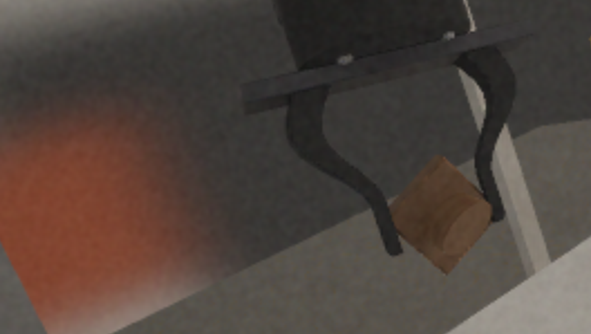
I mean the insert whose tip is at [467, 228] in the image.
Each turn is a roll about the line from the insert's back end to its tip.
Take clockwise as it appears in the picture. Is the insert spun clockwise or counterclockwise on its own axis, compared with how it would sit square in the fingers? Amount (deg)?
counterclockwise, 32°
